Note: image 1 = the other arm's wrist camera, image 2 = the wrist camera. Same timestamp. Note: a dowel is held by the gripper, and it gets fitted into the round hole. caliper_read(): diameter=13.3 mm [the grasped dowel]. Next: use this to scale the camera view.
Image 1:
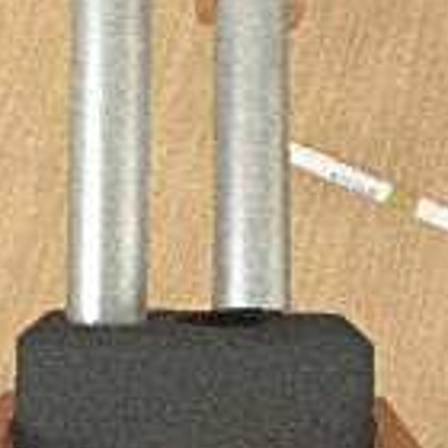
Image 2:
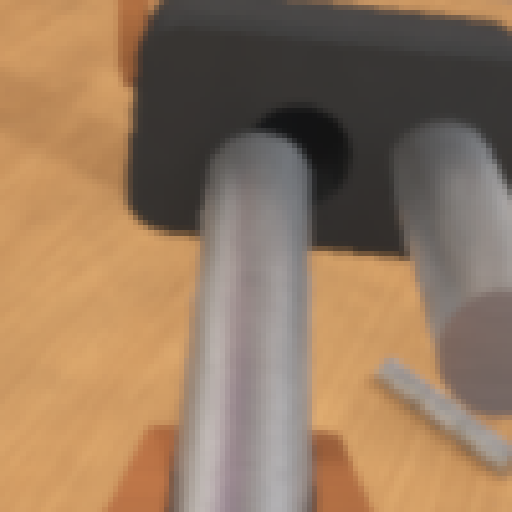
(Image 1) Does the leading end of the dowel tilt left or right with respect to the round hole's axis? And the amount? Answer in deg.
right, 1°

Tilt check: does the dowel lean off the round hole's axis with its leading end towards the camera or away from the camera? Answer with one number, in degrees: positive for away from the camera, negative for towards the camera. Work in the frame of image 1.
-10

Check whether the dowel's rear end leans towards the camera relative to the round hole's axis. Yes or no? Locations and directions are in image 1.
no

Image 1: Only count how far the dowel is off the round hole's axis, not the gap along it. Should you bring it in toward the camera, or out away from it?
In toward the camera
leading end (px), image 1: (251, 309)
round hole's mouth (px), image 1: (222, 320)
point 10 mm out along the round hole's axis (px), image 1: (223, 258)
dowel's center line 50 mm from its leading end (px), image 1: (251, 22)
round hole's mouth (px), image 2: (298, 156)
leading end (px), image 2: (258, 179)
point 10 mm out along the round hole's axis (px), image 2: (299, 180)
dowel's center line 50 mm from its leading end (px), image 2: (245, 426)
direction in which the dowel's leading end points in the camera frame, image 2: [0.03, -0.44, 0.90]
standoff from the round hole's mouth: 1.4 mm
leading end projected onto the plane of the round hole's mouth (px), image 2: (258, 175)
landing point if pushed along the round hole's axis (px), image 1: (251, 318)
